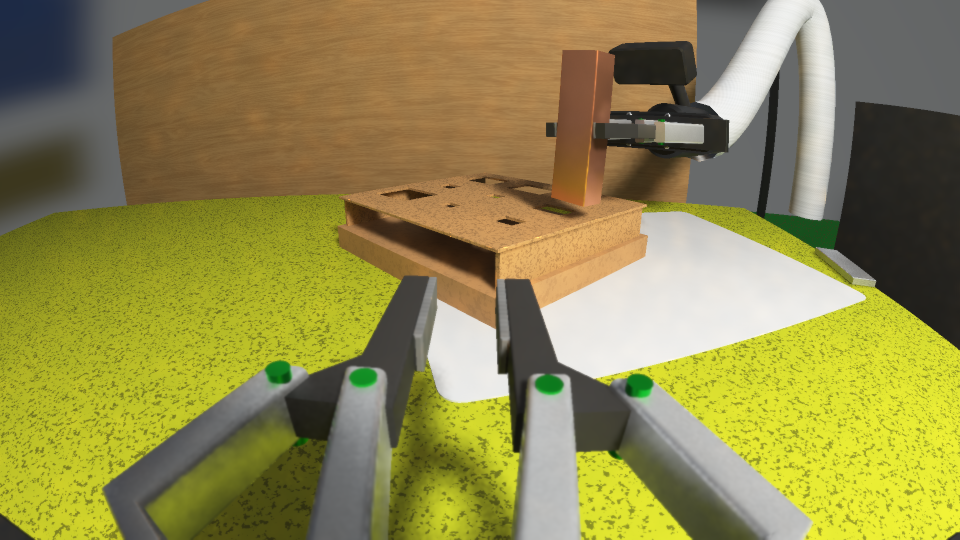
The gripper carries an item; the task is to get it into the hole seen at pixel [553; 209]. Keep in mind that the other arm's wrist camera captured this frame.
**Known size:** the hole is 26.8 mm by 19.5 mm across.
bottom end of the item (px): (575, 200)
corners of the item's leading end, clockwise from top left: (550, 197), (568, 194), (601, 203), (583, 206)
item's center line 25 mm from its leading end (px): (579, 161)
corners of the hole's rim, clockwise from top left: (529, 207), (547, 204), (577, 211), (560, 215)
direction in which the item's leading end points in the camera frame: [-0.05, 0.92, 0.40]
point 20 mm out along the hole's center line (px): (554, 181)
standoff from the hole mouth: 12 mm
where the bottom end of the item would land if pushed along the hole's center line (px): (574, 218)
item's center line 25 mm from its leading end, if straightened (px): (577, 161)

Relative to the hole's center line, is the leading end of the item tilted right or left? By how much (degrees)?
3° left

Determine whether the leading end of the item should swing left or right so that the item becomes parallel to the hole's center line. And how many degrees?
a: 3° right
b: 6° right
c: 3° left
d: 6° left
a

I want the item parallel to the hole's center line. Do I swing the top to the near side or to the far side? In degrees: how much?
1° to the far side

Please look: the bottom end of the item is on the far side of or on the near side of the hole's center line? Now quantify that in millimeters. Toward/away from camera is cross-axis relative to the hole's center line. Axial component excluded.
Unclear from this view: somewhere between 23 mm to the near side and 10 mm to the near side. A closer look or another angle would help.

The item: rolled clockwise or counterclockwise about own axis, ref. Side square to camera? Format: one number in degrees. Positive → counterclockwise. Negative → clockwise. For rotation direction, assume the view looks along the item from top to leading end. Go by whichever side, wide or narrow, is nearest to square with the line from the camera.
-36
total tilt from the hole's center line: 3°
